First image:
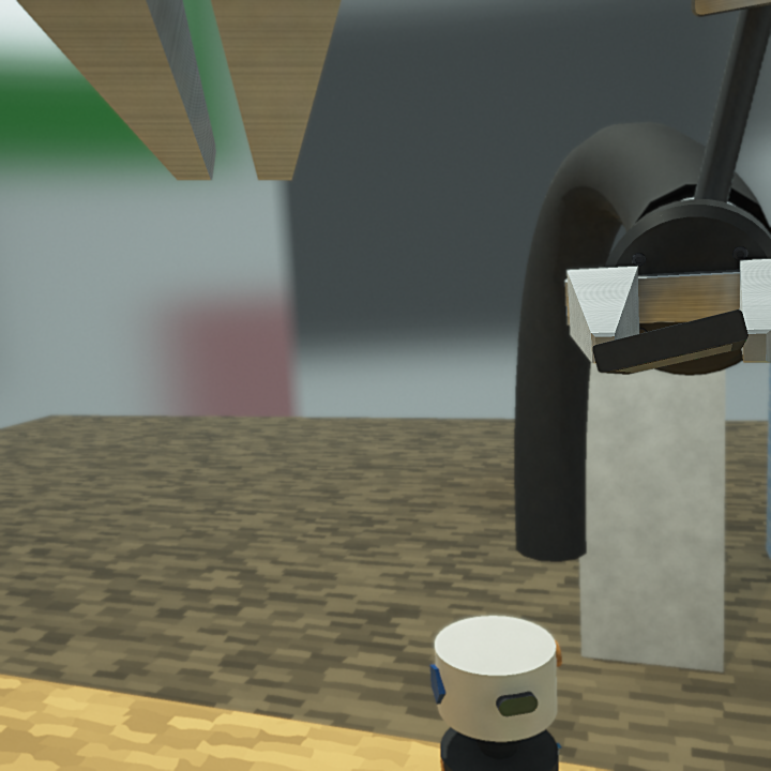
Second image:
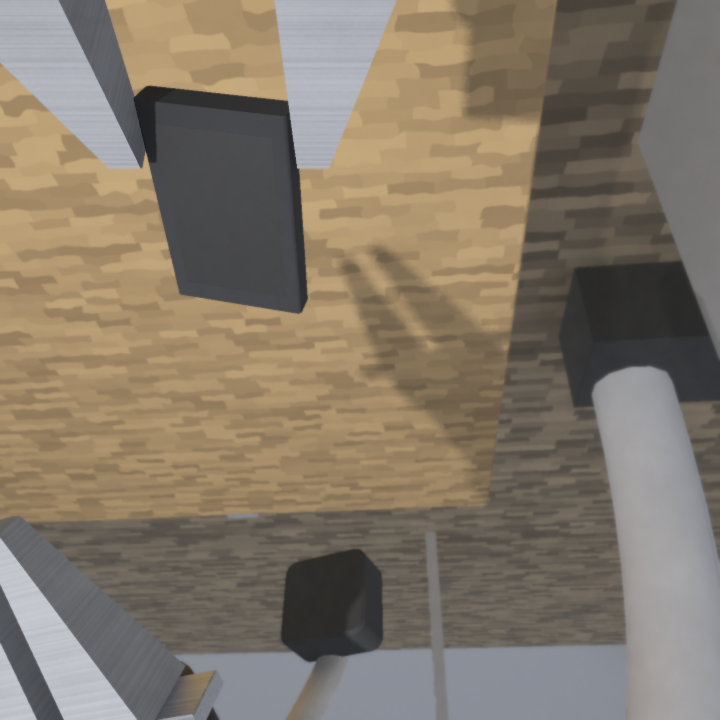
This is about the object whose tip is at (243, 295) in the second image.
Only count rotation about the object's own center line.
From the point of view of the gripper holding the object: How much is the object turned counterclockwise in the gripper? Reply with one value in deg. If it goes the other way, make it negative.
-14

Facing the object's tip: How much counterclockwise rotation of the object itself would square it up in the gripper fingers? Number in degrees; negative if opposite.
-14

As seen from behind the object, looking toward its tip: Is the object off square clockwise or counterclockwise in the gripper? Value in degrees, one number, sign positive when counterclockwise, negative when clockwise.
-14
